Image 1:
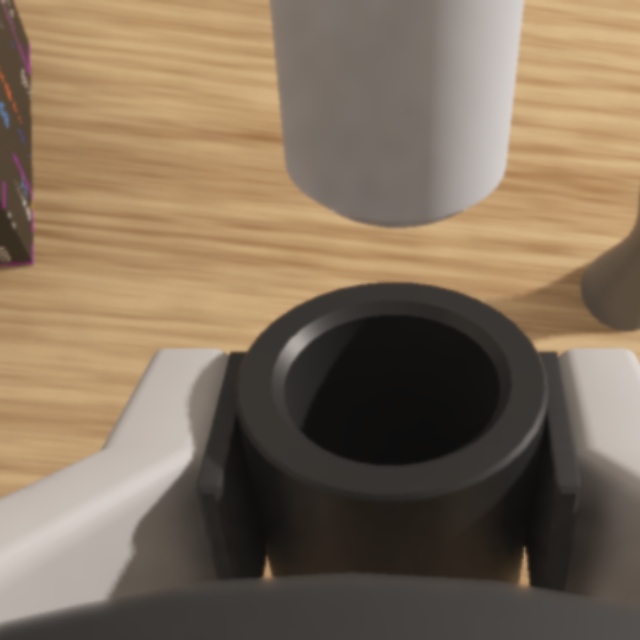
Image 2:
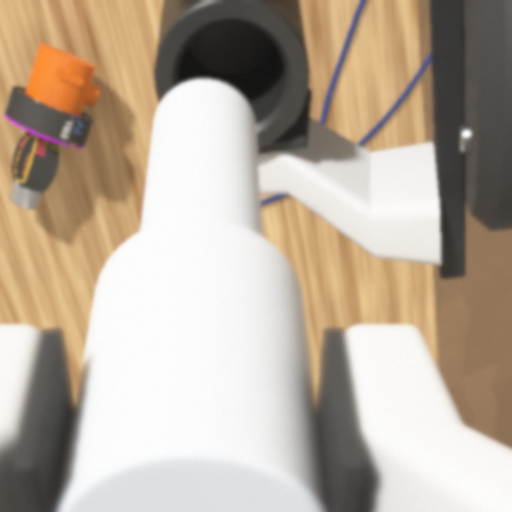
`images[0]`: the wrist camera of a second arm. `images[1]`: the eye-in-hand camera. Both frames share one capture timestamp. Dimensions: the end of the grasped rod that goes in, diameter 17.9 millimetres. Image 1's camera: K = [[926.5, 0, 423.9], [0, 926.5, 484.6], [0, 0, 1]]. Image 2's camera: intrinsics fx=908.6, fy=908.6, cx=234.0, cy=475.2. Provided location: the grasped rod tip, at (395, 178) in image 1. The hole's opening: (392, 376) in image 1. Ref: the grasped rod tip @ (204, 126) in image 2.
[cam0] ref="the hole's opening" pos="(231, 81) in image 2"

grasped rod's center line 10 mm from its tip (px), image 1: (396, 58)
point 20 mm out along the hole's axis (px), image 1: (386, 188)
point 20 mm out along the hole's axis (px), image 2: (232, 130)
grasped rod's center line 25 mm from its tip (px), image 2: (202, 196)
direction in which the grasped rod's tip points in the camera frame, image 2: [-0.01, -0.71, 0.71]
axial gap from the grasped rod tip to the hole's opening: 18 mm
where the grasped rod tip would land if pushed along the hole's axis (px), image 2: (206, 83)
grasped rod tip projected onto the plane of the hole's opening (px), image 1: (398, 343)

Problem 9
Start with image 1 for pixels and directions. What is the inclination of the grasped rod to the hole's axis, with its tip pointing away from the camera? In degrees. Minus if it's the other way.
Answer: 1

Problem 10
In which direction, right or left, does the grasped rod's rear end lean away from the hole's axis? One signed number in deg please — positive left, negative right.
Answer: -1

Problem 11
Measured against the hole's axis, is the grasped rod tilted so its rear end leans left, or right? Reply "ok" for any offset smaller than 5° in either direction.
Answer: ok

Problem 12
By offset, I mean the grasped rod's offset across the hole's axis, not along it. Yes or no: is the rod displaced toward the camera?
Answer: No

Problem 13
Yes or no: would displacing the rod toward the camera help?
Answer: Yes

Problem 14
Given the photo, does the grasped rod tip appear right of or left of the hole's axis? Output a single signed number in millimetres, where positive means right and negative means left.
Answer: 1

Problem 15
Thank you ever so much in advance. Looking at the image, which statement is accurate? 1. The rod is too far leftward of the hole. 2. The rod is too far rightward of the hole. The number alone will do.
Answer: 2
